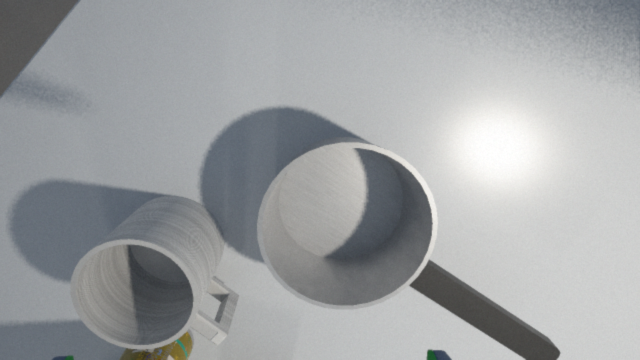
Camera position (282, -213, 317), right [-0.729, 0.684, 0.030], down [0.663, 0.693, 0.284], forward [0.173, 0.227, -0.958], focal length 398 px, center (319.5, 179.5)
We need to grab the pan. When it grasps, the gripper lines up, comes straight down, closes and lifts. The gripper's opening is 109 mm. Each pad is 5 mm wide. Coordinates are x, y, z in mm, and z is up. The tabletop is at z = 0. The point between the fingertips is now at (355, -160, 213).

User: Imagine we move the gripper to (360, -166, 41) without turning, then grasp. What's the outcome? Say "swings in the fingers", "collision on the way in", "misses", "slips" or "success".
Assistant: swings in the fingers
